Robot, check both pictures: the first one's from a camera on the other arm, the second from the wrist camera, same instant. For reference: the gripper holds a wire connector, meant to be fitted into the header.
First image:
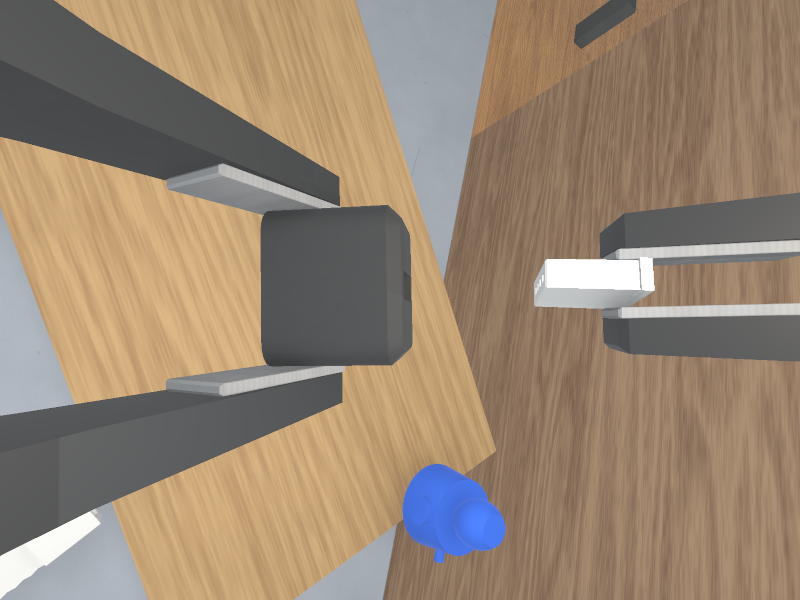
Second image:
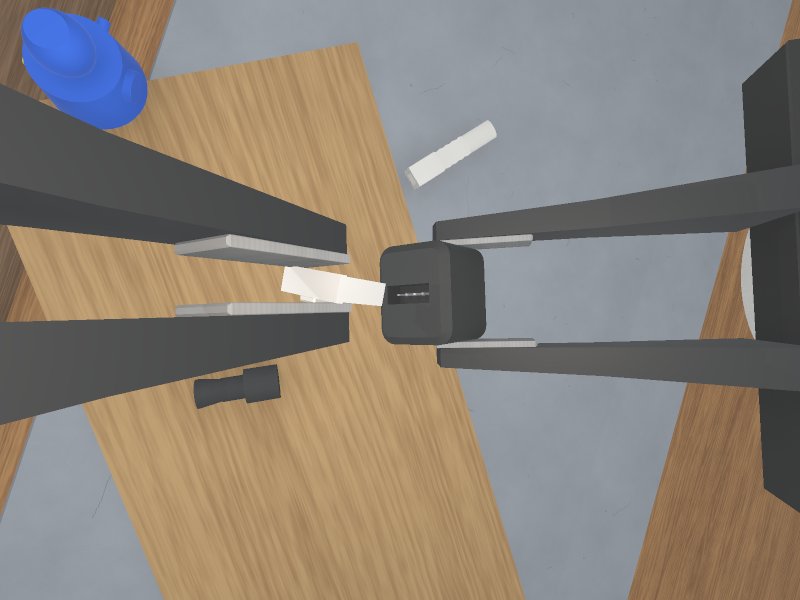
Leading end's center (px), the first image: (539, 284)
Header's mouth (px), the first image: (407, 287)
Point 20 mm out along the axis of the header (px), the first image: (501, 284)
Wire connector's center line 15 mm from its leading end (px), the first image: (619, 286)
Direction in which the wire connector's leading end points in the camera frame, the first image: [-0.98, -0.03, 0.17]
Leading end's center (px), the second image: (360, 290)
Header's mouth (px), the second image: (407, 294)
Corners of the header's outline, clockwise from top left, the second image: (387, 286), (428, 283), (429, 302), (387, 304)
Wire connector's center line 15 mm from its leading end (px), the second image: (318, 284)
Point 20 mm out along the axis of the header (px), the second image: (366, 293)
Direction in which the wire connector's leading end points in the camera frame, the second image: [0.53, 0.07, 0.85]
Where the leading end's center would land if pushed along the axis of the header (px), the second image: (417, 292)
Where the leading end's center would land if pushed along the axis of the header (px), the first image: (405, 288)

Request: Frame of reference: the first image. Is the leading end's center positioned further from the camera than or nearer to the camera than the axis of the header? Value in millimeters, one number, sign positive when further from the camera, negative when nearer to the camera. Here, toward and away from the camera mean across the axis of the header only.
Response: -4

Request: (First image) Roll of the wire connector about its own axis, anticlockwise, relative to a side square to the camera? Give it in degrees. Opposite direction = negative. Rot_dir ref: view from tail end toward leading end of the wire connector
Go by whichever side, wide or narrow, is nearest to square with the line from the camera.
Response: -16

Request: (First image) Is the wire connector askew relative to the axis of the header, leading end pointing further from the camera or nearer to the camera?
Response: Further

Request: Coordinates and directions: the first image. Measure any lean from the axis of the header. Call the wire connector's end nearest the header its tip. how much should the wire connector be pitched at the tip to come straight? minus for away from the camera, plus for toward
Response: +3°

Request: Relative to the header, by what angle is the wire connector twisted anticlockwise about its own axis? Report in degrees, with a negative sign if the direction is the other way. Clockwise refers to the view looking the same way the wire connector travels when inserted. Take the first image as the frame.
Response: -12

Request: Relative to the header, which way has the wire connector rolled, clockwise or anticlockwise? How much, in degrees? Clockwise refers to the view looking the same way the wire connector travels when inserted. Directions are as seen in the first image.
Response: Clockwise, 12 degrees

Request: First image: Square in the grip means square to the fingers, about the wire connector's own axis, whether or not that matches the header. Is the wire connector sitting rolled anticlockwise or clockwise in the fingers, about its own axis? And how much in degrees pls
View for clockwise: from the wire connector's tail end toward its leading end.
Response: Clockwise, 12 degrees
